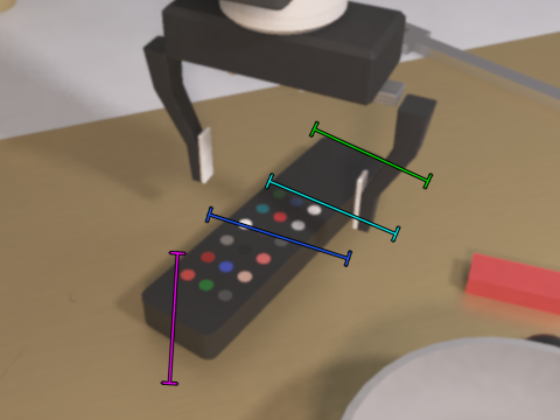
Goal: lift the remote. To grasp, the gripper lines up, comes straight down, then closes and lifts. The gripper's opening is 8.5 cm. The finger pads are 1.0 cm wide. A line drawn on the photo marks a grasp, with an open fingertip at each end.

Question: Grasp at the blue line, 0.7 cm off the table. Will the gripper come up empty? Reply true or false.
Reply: false
